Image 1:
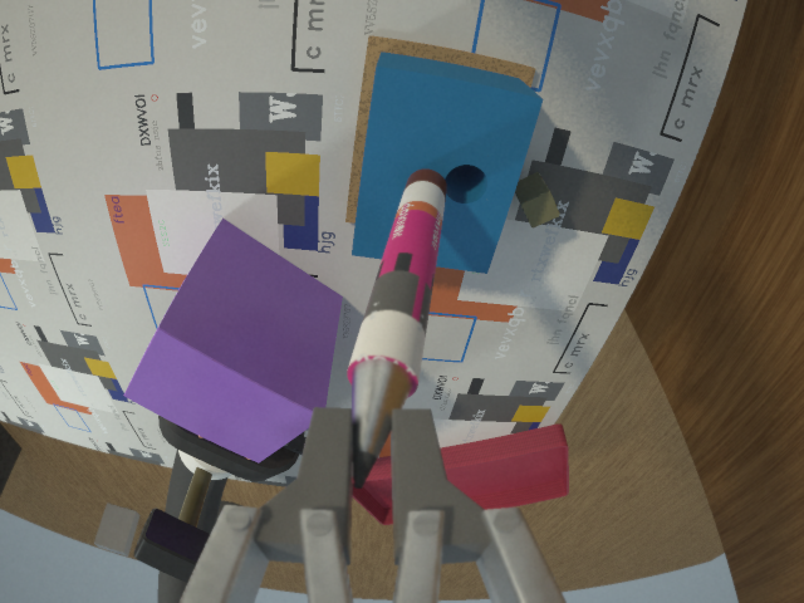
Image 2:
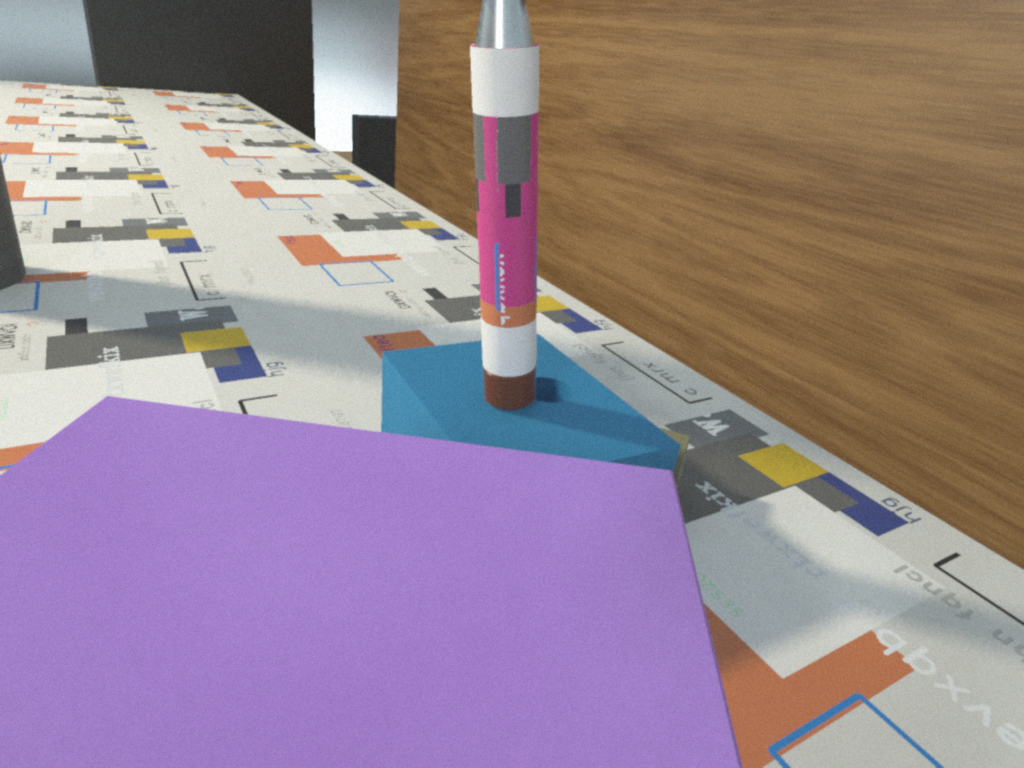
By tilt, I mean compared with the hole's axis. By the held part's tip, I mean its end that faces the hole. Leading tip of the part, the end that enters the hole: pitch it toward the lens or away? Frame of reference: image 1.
Toward the lens

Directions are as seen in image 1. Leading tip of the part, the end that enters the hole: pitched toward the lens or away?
Away

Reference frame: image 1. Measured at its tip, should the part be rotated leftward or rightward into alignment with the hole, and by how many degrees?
Leftward, 8°

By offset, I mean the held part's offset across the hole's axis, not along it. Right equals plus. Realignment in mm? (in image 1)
17.3 mm

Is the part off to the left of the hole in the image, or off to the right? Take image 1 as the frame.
It's off to the left.

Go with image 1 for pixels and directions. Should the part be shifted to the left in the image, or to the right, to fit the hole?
It should be shifted to the right.
